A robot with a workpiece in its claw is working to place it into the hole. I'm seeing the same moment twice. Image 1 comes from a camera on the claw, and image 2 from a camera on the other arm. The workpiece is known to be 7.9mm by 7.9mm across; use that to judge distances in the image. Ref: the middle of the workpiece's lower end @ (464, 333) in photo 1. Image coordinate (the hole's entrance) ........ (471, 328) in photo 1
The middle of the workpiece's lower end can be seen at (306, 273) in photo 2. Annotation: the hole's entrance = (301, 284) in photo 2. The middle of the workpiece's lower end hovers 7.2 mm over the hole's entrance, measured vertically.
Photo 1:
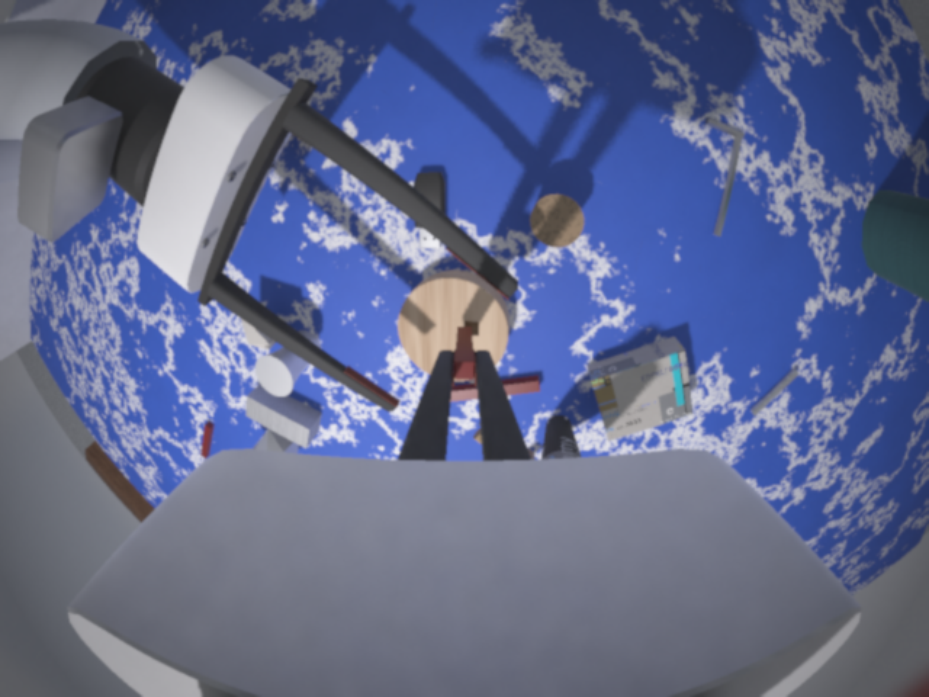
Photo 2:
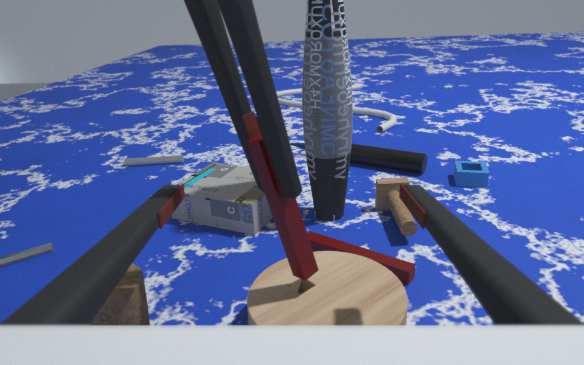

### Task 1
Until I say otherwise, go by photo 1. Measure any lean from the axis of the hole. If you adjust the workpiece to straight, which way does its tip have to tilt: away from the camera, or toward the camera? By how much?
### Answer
Toward the camera, 12 degrees

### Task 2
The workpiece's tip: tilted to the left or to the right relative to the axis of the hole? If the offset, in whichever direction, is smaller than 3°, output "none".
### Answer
Left

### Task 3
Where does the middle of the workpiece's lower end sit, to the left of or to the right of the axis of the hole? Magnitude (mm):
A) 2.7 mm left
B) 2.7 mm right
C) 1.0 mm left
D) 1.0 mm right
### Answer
A

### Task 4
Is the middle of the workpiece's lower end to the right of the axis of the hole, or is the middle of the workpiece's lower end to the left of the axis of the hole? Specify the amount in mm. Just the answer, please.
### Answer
2.7 mm left

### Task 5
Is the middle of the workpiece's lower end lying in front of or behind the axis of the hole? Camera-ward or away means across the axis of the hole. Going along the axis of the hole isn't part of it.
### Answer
Behind

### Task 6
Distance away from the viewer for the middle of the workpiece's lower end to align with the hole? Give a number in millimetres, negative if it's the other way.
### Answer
-1.2
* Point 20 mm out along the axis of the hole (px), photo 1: (466, 343)
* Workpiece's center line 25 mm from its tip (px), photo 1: (464, 345)
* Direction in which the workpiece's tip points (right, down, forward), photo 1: [0.00, -0.27, 0.96]
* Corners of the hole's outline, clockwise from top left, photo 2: (287, 284), (302, 276), (315, 284), (300, 293)
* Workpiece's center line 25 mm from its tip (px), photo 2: (289, 223)
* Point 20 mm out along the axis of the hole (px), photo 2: (299, 245)
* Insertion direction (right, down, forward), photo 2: [0.05, 0.91, 0.40]
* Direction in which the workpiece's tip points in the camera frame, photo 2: [0.28, 0.88, 0.39]
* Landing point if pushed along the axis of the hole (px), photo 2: (306, 287)
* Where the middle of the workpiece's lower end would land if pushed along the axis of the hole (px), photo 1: (466, 328)
